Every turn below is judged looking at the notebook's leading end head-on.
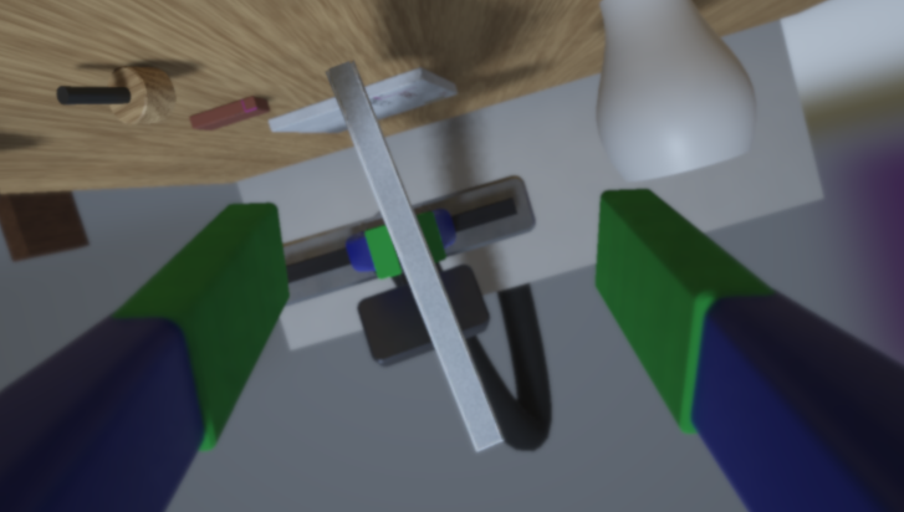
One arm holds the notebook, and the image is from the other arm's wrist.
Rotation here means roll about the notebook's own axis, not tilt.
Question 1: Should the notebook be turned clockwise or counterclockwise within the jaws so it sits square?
Clockwise
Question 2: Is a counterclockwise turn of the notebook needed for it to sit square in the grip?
No
